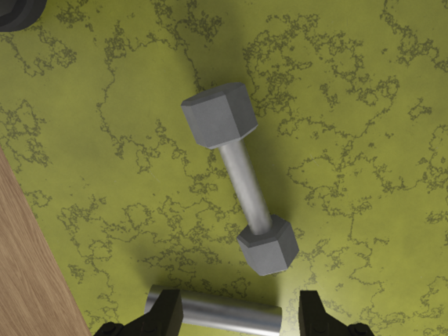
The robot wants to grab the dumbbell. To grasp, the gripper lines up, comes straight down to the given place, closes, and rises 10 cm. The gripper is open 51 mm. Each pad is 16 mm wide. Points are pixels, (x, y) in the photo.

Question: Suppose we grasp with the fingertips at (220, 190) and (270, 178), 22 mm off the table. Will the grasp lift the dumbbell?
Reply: Yes
